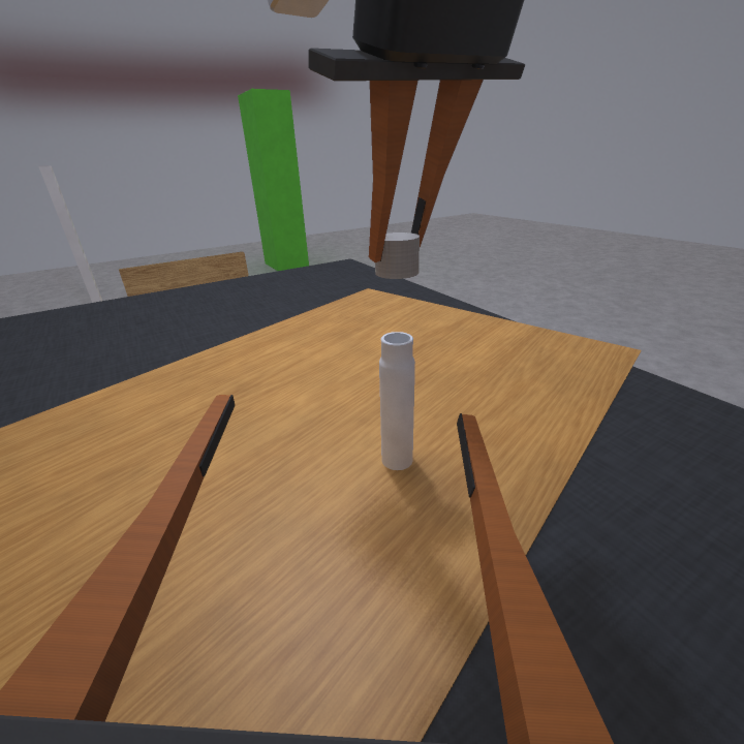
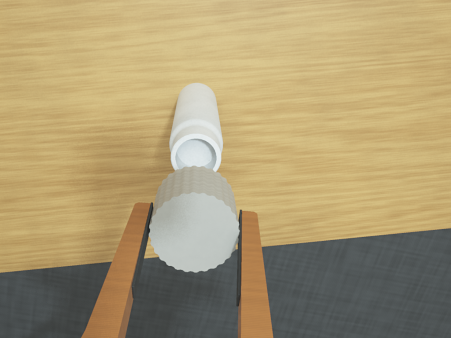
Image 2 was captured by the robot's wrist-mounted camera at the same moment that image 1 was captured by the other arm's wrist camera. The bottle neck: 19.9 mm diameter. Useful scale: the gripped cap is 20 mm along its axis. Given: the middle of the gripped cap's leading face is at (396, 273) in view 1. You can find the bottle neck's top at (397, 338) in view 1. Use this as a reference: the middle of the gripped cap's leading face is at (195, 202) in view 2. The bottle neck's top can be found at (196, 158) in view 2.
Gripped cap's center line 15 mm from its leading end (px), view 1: (396, 245)
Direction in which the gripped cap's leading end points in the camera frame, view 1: [0.03, 0.87, 0.49]
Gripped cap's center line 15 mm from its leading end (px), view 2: (194, 225)
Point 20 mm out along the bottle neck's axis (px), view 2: (195, 177)
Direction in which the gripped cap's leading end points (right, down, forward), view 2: [-0.05, -0.36, 0.93]
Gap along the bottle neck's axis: 40.4 mm
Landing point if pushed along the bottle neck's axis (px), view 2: (195, 158)
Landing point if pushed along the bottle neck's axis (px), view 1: (397, 338)
